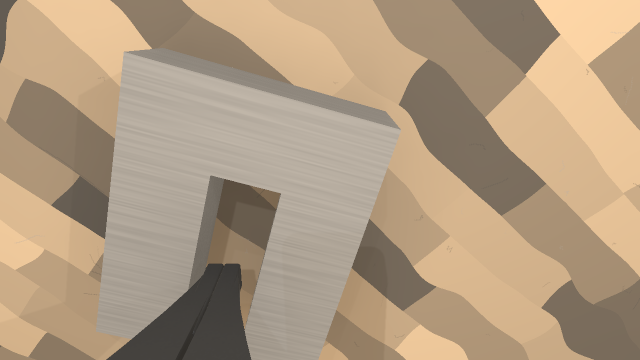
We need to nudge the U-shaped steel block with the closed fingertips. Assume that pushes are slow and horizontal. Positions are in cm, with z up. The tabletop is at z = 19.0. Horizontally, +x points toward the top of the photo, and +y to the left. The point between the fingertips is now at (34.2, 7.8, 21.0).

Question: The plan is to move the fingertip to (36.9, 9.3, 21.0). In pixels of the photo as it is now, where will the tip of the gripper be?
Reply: (168, 198)

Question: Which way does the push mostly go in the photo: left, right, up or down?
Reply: up

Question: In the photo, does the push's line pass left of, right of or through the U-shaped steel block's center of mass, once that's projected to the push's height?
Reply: Left of it

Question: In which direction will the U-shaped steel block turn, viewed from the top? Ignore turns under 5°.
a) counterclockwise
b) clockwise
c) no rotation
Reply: b

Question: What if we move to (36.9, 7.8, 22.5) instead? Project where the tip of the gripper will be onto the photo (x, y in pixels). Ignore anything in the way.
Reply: (204, 219)
